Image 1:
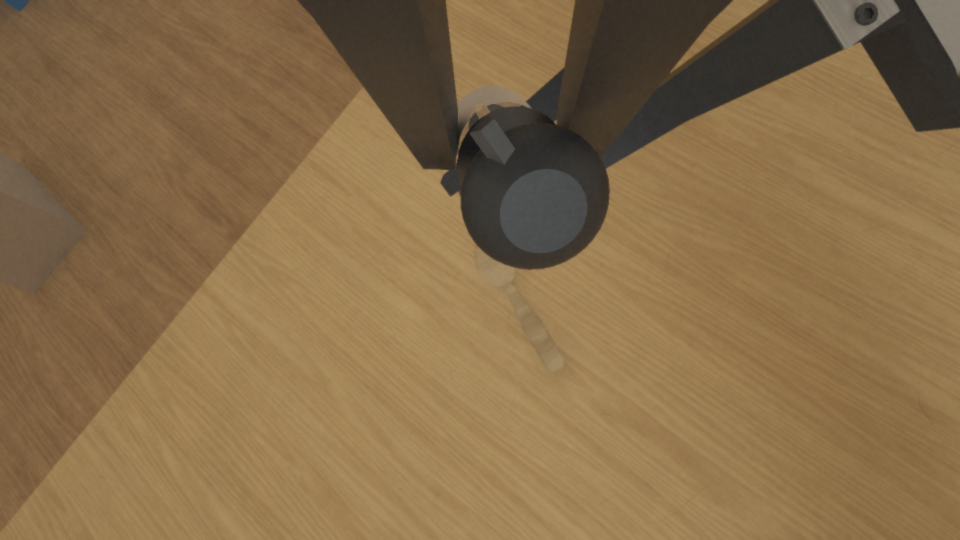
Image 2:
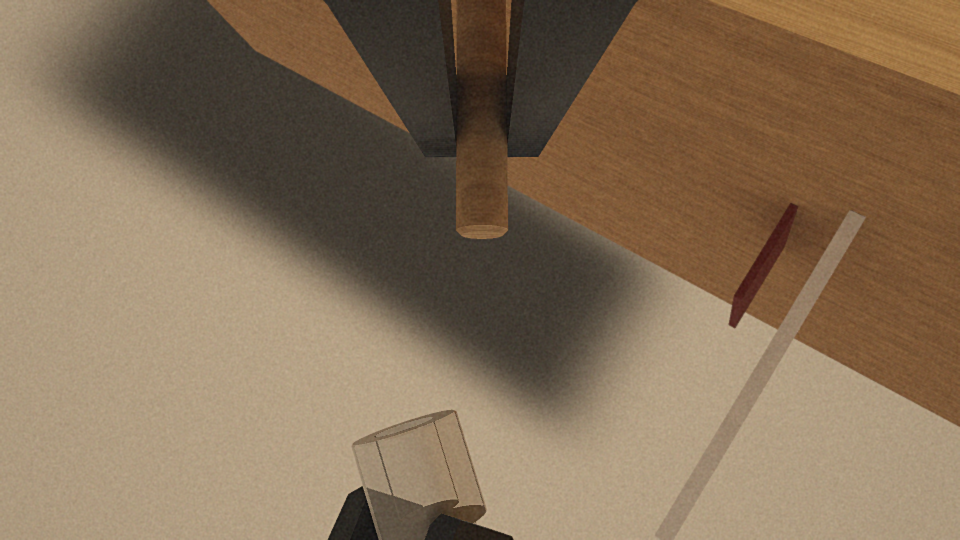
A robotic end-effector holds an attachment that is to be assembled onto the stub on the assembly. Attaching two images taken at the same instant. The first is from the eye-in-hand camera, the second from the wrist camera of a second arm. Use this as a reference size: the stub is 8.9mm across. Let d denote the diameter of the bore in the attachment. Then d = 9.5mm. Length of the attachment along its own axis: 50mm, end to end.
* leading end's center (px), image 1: (491, 127)

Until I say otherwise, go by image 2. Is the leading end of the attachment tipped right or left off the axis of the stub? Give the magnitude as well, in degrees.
left, 17°

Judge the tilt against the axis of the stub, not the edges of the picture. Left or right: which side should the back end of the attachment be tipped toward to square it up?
Left
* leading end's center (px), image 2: (403, 426)
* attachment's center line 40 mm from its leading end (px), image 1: (530, 190)
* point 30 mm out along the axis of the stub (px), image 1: (492, 200)
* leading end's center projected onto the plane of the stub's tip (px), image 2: (405, 225)

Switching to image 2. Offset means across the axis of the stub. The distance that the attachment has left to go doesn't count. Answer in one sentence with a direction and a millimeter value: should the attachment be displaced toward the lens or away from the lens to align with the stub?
It should be displaced 7.9 mm away from the lens.

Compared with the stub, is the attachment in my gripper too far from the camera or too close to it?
It's too close to the camera.
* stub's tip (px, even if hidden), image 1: (488, 194)
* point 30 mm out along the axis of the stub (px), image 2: (482, 413)
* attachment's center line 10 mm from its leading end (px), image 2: (423, 489)

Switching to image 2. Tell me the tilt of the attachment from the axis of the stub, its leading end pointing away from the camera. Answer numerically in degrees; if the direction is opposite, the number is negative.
-3

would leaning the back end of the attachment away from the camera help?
no

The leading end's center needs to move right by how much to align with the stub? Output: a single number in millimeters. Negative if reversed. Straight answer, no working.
12.6

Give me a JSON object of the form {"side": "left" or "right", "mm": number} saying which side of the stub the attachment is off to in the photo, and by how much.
{"side": "left", "mm": 12.6}
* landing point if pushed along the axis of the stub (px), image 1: (487, 132)
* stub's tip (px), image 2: (482, 235)
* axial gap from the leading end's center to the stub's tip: 31.6 mm

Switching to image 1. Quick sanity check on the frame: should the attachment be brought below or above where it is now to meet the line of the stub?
Below
